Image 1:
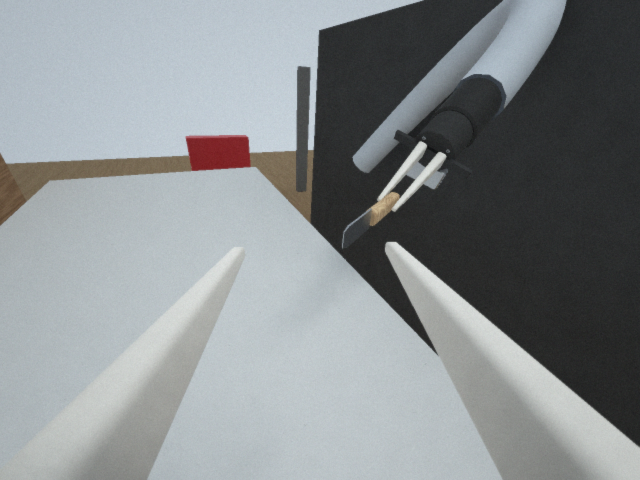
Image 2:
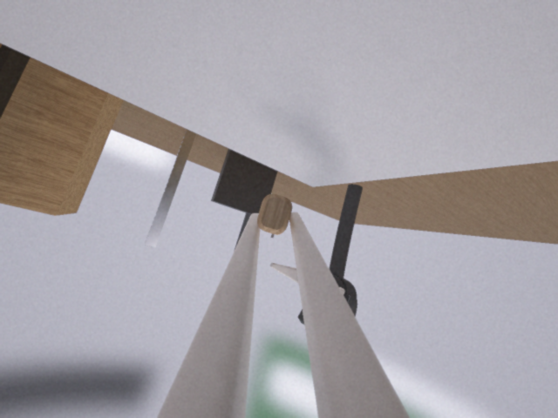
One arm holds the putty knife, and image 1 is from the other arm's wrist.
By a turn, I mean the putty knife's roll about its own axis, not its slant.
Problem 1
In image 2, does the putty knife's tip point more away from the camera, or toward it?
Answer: away

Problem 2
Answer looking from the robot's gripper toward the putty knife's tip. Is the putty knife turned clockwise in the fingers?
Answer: yes

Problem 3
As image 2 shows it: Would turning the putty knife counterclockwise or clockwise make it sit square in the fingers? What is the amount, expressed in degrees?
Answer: 18.2° counterclockwise

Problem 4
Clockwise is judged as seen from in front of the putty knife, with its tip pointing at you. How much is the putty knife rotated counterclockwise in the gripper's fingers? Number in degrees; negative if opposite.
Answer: 18.2

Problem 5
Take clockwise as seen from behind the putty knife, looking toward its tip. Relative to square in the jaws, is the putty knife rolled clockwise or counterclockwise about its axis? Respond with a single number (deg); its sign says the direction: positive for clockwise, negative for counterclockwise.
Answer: 18.2
